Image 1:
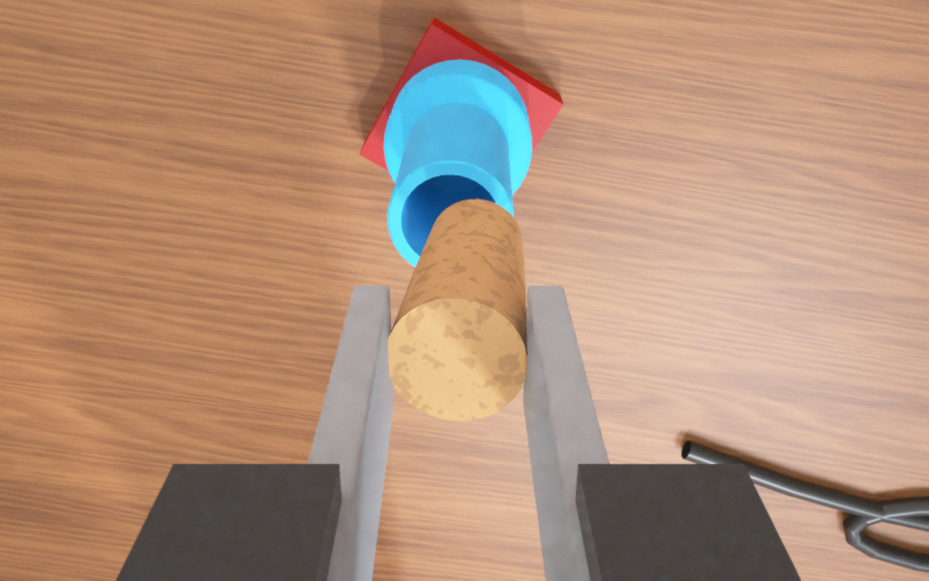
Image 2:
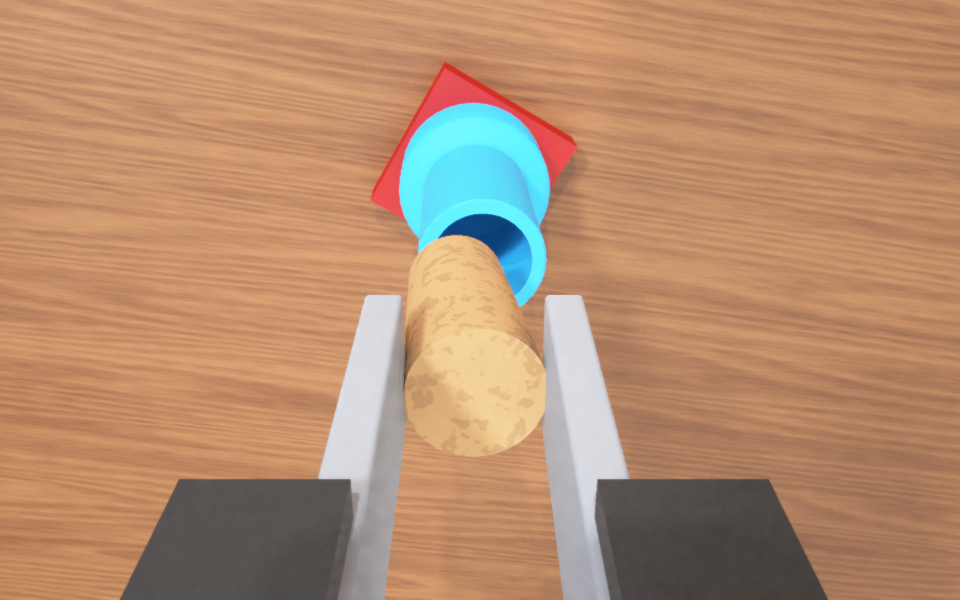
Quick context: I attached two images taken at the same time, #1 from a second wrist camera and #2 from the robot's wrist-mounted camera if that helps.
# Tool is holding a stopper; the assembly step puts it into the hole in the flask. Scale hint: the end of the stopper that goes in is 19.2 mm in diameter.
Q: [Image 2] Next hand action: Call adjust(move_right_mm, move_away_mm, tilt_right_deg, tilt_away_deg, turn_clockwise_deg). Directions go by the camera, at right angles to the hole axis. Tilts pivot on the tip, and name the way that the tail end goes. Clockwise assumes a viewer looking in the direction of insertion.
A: adjust(5.2, 0.5, -3, 0, 0)
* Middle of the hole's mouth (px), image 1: (450, 221)
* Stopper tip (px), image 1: (476, 242)
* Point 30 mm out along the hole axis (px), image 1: (443, 291)
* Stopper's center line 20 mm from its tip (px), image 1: (468, 290)
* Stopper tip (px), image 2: (455, 279)
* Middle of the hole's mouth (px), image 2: (482, 261)
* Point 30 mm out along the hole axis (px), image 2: (489, 328)
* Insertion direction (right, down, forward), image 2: [-0.03, -0.40, 0.92]
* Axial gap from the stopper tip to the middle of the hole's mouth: 9.6 mm
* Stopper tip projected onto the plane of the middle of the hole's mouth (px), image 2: (455, 261)
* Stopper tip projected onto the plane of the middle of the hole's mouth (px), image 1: (476, 222)
